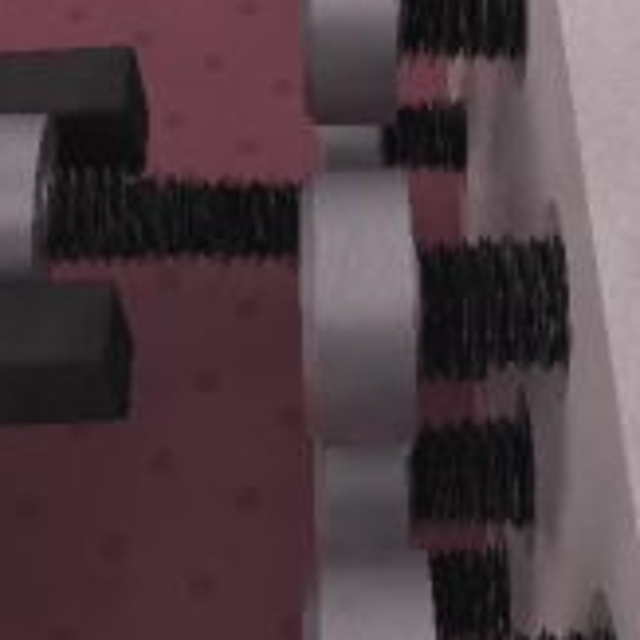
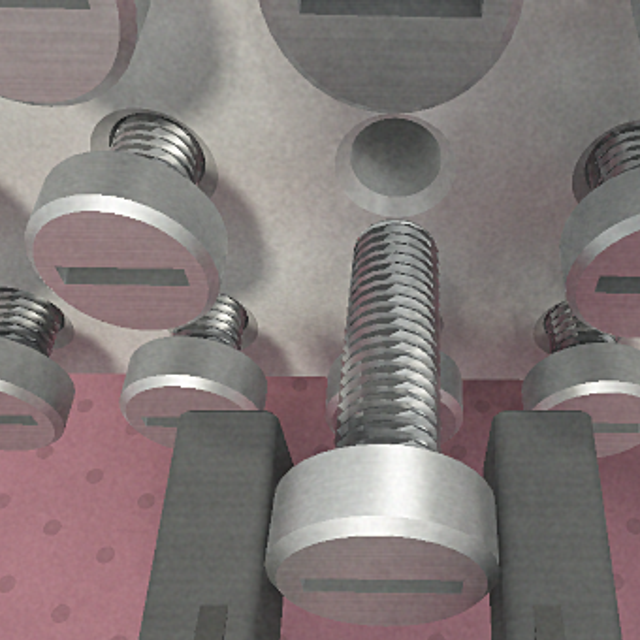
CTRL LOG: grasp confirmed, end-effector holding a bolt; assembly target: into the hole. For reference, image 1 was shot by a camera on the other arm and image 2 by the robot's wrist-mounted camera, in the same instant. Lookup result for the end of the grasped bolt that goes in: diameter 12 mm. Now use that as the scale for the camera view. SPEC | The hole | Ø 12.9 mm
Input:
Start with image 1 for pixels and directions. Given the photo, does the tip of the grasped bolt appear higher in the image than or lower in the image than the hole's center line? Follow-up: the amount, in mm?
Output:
3.0 mm lower
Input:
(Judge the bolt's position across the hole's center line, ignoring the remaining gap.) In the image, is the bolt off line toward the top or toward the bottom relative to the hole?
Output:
Toward the bottom
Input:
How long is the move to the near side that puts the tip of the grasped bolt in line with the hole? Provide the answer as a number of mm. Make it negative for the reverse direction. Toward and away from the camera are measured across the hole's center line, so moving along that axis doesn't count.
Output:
4.1
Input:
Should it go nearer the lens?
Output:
Yes
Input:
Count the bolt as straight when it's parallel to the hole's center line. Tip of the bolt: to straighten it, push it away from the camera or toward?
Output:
Toward
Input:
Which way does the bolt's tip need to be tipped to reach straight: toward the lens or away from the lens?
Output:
Toward the lens, by 4°.
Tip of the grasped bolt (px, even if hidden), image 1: (400,224)
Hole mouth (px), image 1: (496,196)
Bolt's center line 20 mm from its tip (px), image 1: (228,219)
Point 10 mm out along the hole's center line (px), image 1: (409,198)
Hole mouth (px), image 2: (395,169)
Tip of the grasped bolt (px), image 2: (395,253)
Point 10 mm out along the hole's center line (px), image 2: (394,219)
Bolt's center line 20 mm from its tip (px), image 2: (391,360)
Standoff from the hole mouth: 10.9 mm
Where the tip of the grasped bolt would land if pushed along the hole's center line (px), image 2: (397,198)
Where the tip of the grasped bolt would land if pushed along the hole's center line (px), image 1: (494,222)
